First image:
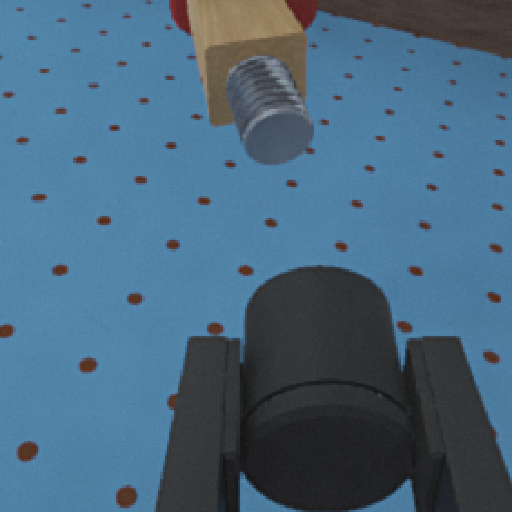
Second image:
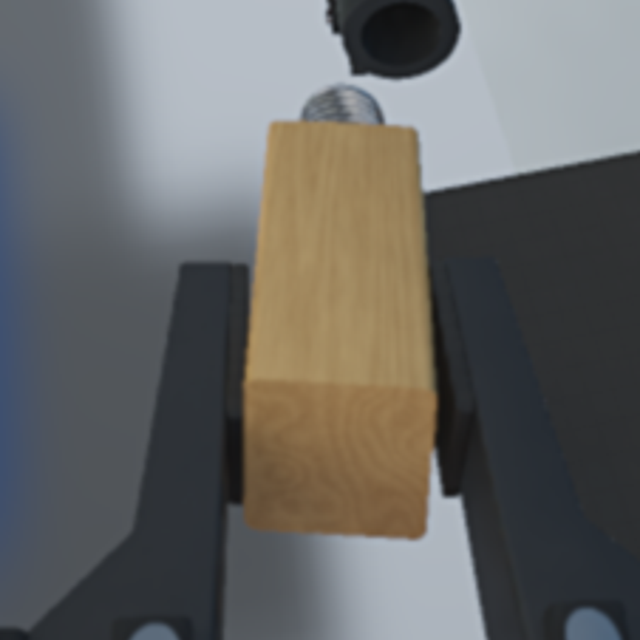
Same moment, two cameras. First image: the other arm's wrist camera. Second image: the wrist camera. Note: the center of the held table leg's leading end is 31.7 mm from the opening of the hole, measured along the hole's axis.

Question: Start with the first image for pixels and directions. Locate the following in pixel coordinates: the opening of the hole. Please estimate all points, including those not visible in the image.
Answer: (317, 316)
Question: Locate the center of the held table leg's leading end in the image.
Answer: (279, 138)
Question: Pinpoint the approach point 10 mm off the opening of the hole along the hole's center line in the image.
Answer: (314, 272)
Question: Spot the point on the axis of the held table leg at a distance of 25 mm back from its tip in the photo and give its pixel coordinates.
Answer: (253, 69)
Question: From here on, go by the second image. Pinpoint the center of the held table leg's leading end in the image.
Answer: (342, 121)
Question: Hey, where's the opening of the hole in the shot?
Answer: (401, 34)
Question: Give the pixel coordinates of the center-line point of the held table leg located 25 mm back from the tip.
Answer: (340, 207)
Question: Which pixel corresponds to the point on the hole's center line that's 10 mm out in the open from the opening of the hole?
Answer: (407, 65)
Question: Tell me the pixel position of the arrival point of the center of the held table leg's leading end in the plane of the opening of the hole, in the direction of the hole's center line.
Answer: (330, 12)
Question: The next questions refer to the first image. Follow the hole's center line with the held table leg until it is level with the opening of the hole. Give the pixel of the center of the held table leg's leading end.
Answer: (282, 253)
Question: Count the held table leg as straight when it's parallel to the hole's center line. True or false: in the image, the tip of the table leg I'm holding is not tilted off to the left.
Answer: True
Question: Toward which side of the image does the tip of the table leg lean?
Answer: Right
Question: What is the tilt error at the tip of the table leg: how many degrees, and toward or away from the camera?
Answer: 6° away from the camera
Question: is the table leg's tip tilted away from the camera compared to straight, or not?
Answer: yes
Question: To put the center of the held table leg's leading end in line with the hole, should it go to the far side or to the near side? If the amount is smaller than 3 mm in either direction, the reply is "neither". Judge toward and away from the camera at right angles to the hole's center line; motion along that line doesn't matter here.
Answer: far side
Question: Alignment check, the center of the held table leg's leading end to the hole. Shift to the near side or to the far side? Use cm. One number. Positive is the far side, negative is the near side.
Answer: 1.6
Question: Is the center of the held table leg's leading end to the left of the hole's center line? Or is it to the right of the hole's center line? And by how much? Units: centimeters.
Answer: 0.5 cm left
